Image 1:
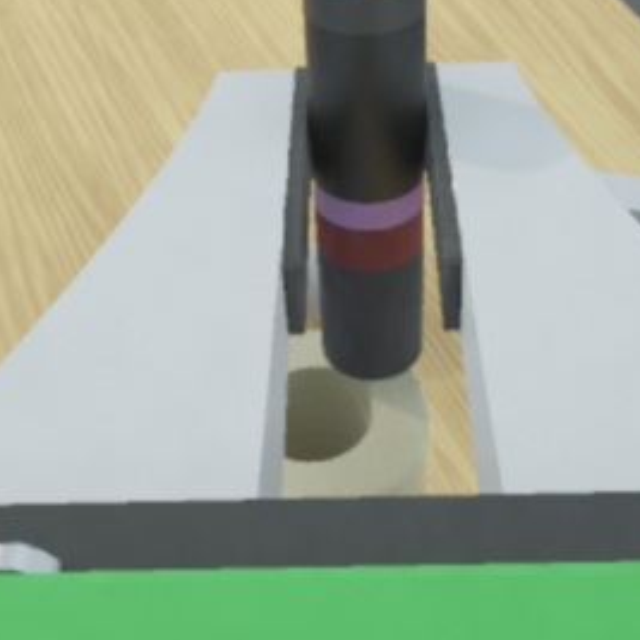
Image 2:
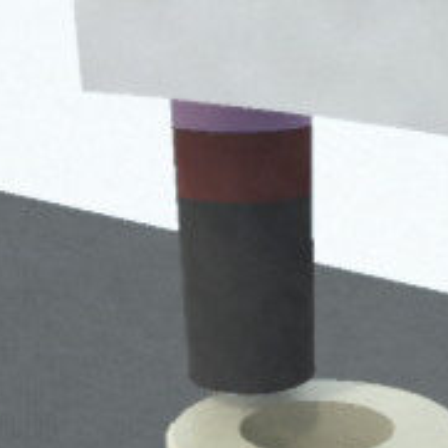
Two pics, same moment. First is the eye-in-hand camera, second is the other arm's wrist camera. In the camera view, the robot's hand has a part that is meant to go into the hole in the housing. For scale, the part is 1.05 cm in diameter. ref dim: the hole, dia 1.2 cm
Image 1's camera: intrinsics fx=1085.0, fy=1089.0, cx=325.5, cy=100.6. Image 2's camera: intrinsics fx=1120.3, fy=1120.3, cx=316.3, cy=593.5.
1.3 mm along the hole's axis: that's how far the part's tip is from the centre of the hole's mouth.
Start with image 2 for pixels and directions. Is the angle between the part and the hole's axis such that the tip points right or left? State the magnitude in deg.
0 degrees
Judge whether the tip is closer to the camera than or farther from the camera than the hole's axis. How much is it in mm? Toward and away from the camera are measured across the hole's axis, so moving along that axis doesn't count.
farther, 8.2 mm
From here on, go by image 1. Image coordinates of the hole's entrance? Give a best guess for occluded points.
[312, 412]
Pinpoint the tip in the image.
[372, 345]
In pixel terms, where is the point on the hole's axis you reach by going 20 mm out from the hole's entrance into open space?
[299, 258]
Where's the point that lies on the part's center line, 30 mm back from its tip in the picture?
[366, 99]
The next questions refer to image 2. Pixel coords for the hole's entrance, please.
[316, 427]
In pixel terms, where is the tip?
[251, 376]
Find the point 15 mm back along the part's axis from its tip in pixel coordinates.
[244, 186]
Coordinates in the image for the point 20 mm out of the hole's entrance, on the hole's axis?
[316, 150]
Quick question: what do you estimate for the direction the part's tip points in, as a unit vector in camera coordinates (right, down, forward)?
[0.01, 0.88, 0.48]
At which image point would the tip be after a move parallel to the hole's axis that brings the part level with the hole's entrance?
[252, 392]
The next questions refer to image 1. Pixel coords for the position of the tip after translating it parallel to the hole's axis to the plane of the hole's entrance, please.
[372, 354]
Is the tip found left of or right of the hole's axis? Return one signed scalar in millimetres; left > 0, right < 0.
-6.4
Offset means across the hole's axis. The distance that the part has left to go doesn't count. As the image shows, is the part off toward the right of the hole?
Yes
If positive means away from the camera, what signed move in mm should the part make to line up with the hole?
-7.2 mm
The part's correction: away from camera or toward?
Toward the camera.
